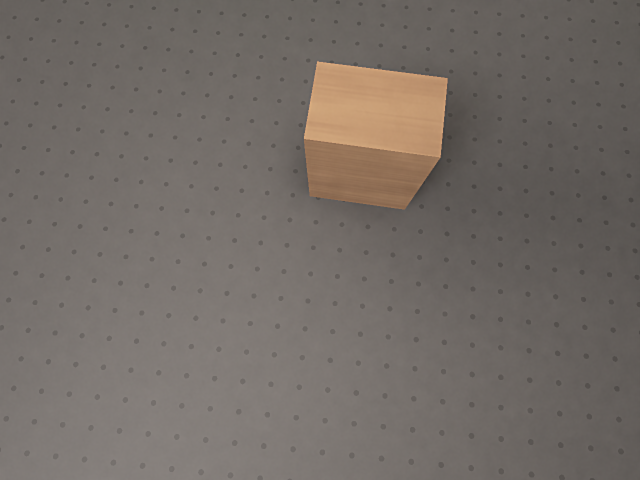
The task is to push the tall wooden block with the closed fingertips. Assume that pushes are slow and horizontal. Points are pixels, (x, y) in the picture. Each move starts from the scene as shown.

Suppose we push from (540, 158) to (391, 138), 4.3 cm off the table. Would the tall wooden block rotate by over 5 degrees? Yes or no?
No

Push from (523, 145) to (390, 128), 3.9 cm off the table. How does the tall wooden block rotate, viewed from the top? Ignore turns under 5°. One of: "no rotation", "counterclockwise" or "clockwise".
counterclockwise

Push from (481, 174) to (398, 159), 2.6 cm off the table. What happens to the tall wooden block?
It slides along with almost no turn.

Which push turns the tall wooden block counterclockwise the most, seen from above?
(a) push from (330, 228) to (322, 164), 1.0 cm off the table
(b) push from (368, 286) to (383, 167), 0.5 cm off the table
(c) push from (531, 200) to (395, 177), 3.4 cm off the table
(b)
